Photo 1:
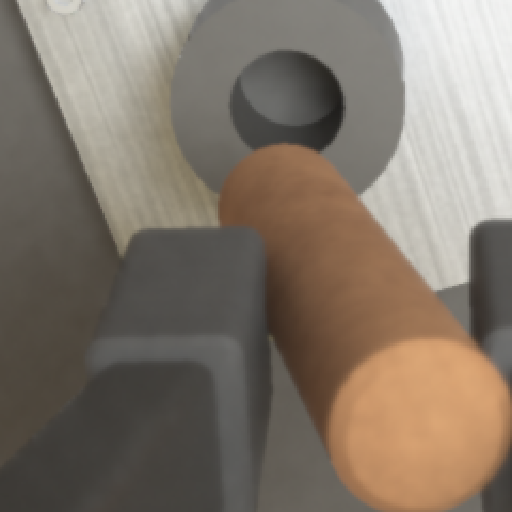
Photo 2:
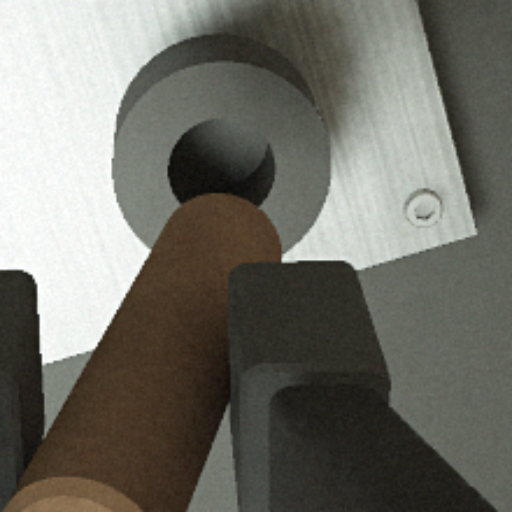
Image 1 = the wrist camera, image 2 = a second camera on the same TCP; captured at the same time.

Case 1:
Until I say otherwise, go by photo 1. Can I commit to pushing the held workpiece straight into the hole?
Not yet. Swing the held workpiece's tail end 11.5° to the left and 6.3° further from the camera, pivoting on its tip. Move the held workpiece 1 mm to the left and 1 mm nearer to the camera. Then guide it straight in.
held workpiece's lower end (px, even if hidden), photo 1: [281, 206]
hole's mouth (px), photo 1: [287, 106]
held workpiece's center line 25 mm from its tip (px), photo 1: [334, 290]
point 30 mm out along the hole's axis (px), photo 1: [269, 202]
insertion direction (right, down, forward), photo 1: [0.03, -0.39, 0.92]
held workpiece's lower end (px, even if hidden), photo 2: [222, 247]
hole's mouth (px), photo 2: [221, 170]
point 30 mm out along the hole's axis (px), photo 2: [233, 262]
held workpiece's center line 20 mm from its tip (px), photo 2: [179, 338]
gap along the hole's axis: 28 mm
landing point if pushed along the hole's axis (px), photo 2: [213, 162]
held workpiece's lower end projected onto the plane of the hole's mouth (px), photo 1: [296, 115]
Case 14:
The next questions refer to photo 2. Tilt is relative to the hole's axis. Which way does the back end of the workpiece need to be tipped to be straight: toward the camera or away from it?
The back end needs to be tipped toward the camera.
